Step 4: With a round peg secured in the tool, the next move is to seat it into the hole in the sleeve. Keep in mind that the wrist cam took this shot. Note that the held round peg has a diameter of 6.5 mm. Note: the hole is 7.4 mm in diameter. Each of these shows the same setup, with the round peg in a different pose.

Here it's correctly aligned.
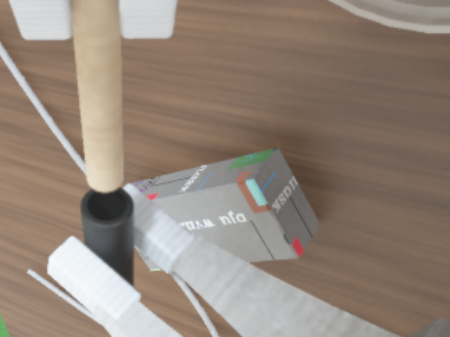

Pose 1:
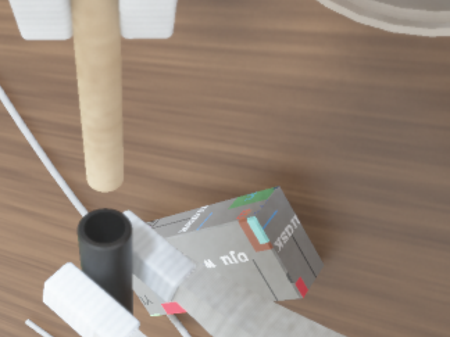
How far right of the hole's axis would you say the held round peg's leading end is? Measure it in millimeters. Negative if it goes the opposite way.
0.6
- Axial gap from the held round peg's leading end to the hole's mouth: 7.7 mm

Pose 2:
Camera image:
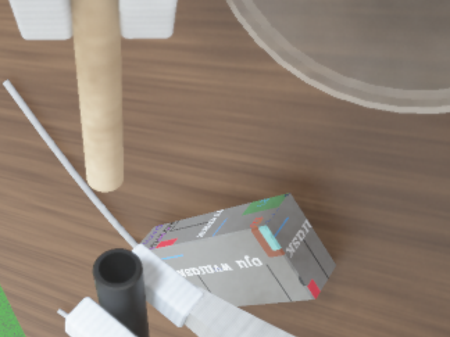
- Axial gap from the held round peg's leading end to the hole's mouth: 21.6 mm

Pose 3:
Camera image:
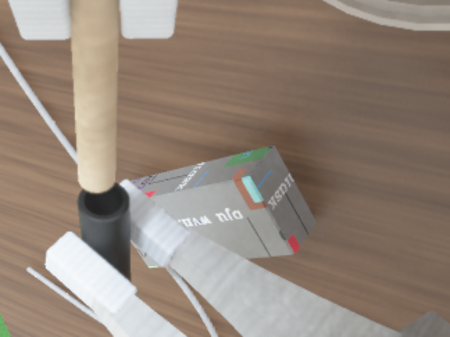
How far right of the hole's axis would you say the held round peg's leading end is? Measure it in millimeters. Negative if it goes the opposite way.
-0.9
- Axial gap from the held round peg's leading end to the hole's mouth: 9.2 mm

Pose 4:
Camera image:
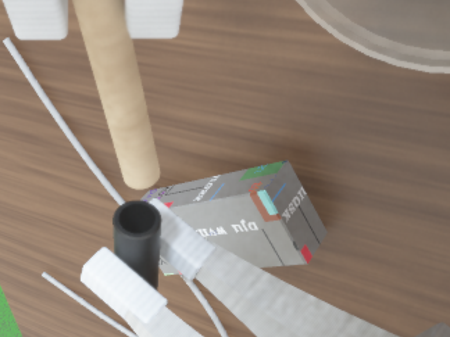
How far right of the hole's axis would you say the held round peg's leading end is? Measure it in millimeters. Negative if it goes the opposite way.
0.8
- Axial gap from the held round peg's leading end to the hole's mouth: 19.7 mm

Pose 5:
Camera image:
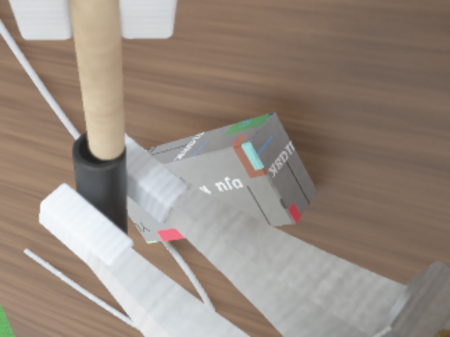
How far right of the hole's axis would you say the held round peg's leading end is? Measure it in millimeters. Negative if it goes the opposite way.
1.5
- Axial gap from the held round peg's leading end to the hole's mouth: 0.9 mm

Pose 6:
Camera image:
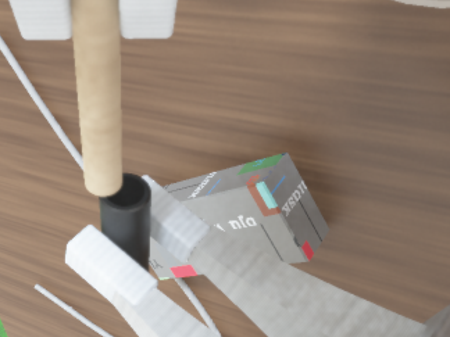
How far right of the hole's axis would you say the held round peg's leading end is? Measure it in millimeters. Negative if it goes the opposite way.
-3.8
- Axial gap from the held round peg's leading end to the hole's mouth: 8.1 mm

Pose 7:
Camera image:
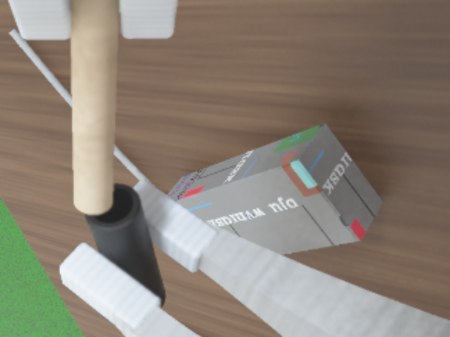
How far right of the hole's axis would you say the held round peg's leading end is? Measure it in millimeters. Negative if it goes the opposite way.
-2.8
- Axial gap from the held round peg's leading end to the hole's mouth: 1.9 mm
